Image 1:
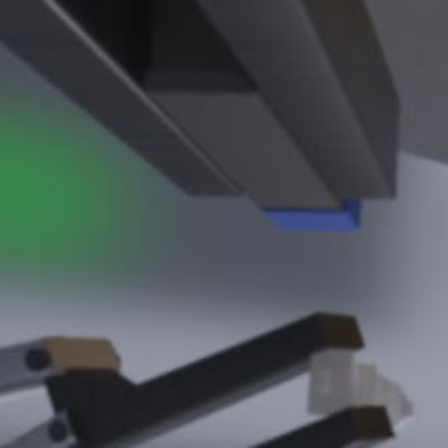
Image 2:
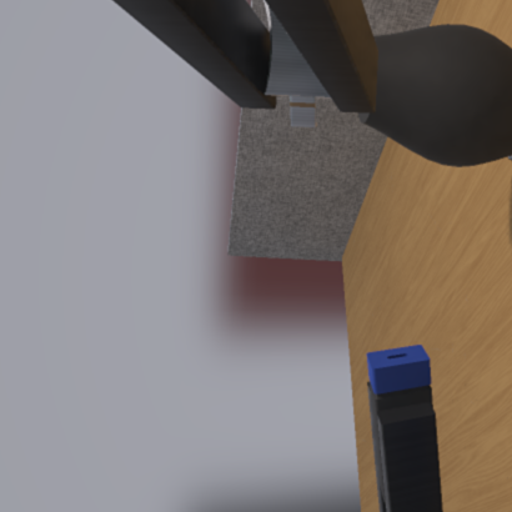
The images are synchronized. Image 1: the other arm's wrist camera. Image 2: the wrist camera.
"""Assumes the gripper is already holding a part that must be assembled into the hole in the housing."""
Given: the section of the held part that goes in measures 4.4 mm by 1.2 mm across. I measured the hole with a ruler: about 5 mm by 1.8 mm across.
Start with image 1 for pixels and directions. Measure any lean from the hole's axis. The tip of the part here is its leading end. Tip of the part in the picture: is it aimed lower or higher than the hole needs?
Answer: lower

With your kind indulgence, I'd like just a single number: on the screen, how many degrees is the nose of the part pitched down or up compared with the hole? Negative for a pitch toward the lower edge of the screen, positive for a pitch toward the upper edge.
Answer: -4°

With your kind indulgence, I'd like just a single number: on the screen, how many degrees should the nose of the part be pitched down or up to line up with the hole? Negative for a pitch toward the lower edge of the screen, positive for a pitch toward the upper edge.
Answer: +4°

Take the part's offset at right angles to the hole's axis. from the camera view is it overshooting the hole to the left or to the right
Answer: to the left

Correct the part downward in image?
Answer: No
